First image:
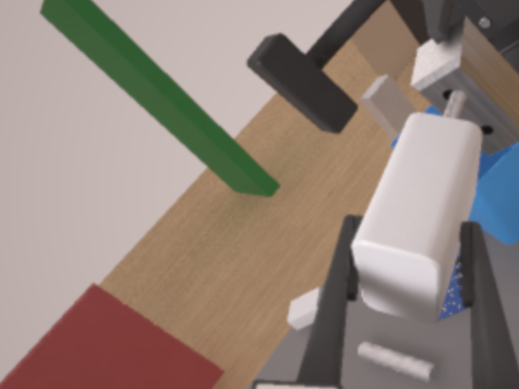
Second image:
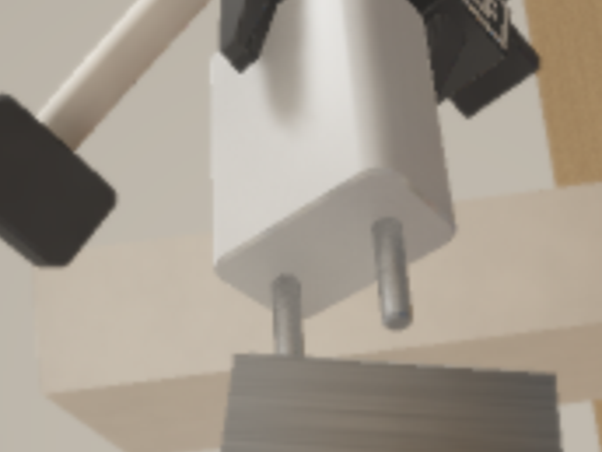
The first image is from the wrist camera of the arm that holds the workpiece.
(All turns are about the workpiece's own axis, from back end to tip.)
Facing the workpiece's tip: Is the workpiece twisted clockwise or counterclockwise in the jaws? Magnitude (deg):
clockwise, 6°
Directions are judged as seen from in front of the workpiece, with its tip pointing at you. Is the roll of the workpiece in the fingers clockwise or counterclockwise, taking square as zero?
clockwise
